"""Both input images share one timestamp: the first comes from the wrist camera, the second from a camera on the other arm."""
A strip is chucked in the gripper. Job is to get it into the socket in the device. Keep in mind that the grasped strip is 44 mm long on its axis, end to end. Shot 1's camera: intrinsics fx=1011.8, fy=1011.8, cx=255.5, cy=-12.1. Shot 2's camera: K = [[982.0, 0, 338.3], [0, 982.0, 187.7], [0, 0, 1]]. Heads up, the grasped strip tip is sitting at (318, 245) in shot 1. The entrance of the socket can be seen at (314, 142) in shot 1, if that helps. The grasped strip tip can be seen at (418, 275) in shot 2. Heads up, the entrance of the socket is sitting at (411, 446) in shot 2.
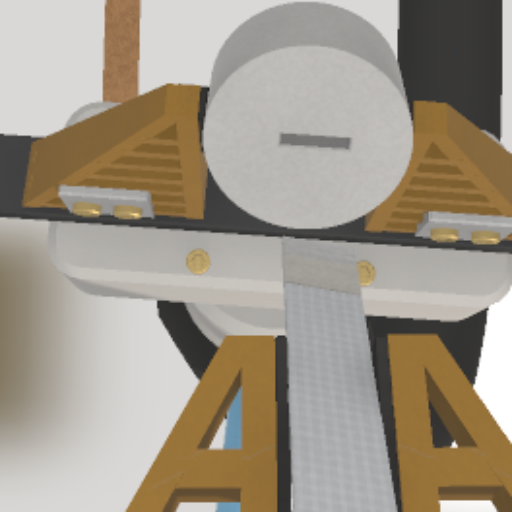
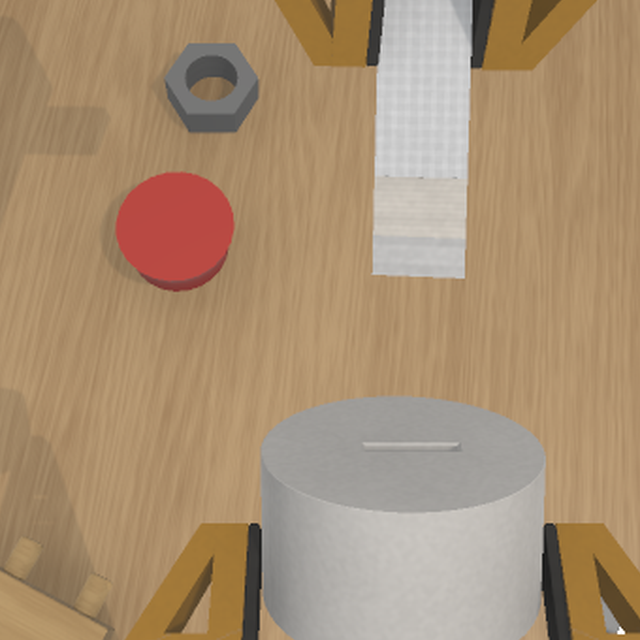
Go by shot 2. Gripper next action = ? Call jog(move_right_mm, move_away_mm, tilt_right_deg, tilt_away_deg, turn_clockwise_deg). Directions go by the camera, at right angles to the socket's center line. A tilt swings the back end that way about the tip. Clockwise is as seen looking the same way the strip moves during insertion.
jog(-0.5, 3.6, -1, -5, -8)

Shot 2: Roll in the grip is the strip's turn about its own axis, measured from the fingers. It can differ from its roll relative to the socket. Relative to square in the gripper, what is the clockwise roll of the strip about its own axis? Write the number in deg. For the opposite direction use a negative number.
12
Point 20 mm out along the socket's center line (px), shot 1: (319, 223)
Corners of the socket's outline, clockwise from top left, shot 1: (280, 134), (350, 139), (349, 150), (279, 145)
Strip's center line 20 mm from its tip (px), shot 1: (328, 345)
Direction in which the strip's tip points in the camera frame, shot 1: [0.00, -0.30, 0.95]
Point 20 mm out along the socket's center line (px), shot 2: (413, 265)
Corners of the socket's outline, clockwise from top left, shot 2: (364, 443), (457, 443), (459, 450), (365, 450)
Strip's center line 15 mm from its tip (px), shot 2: (422, 127)
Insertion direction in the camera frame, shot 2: [0.00, 0.99, 0.15]
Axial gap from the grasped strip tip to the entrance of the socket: 19.7 mm
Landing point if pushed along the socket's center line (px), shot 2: (416, 460)
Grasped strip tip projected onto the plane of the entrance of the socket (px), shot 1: (314, 163)

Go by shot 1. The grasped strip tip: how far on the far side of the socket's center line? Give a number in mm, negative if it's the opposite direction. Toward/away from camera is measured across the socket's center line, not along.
3.6

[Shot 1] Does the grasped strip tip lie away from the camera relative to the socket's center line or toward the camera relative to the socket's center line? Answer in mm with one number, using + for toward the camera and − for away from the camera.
-3.6
